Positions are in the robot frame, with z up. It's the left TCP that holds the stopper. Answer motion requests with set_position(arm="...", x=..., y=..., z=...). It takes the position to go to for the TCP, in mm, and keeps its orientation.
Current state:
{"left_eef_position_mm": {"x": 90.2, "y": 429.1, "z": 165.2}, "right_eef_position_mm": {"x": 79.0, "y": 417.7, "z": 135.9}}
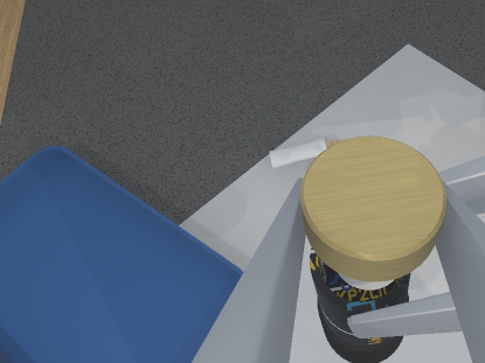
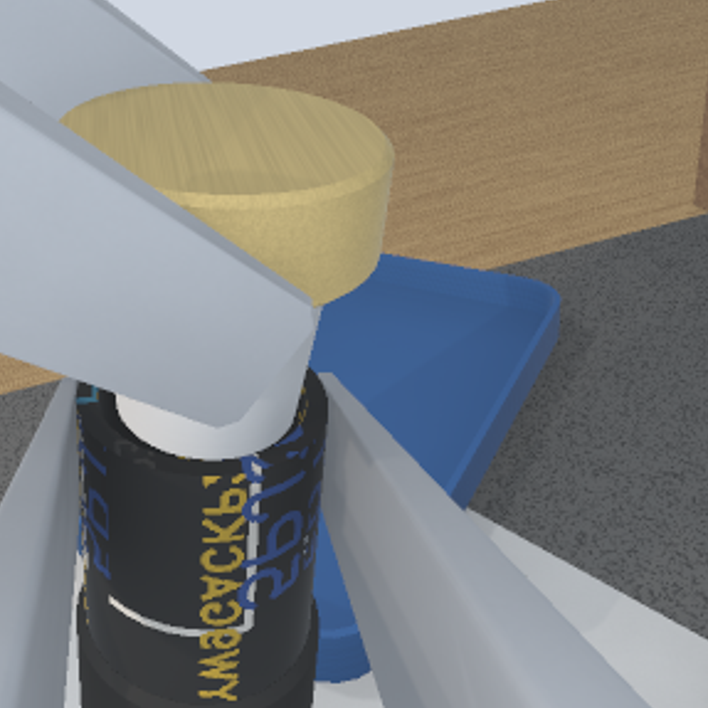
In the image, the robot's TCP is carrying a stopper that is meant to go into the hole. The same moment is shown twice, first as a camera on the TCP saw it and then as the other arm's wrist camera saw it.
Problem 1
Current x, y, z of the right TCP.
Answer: {"x": 79.0, "y": 417.7, "z": 135.9}
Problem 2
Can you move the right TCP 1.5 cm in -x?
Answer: set_position(arm="right", x=64.0, y=417.7, z=135.9)
